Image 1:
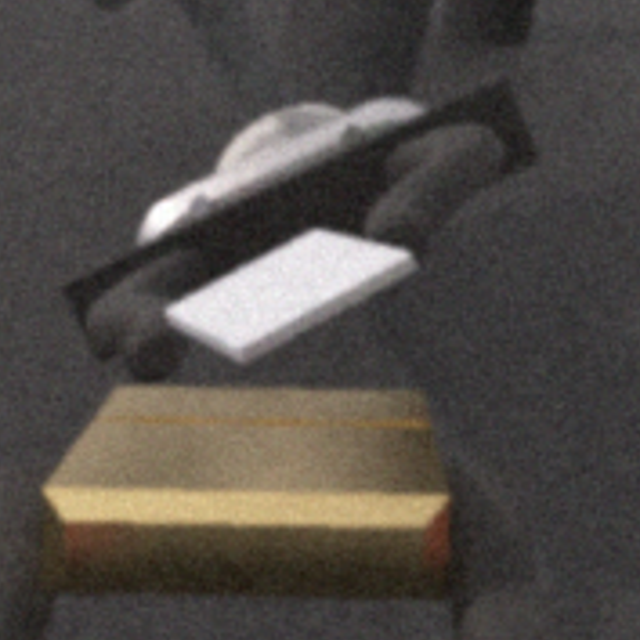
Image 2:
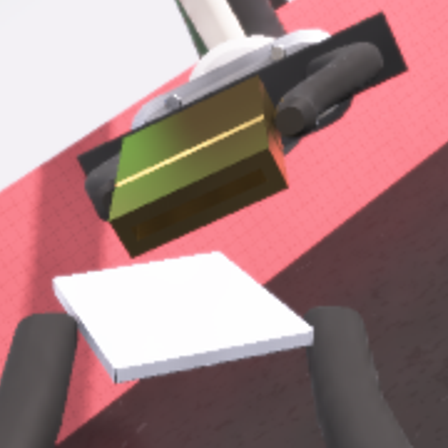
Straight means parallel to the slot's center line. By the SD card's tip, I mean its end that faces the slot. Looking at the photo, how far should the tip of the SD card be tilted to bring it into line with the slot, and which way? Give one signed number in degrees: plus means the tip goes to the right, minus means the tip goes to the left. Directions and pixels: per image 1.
-21.8°

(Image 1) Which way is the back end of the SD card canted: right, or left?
It's canted left.

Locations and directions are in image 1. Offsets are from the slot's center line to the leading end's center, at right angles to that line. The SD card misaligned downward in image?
No

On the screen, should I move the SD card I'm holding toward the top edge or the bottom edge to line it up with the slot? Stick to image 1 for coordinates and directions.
bottom

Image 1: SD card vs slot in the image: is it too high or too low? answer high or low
high

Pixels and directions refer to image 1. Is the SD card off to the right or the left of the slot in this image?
The right
